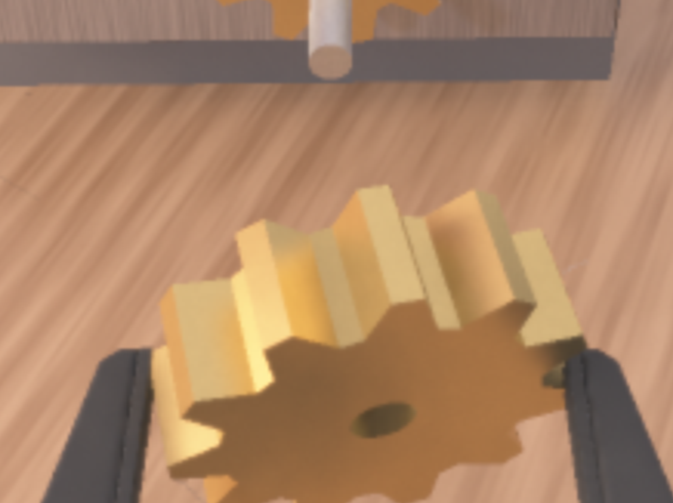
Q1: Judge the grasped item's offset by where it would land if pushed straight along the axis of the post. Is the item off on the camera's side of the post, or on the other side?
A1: the other side
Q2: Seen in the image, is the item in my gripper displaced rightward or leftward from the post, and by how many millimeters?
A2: Rightward, 2.2 mm
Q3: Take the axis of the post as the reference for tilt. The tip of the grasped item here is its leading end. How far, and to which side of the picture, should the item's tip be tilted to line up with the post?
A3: 13° to the right
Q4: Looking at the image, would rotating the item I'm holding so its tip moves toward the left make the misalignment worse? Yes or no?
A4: Yes
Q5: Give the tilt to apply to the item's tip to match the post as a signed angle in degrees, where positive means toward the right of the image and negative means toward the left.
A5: +13°
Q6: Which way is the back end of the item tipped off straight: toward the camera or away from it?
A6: The back end is tipped away from the camera.
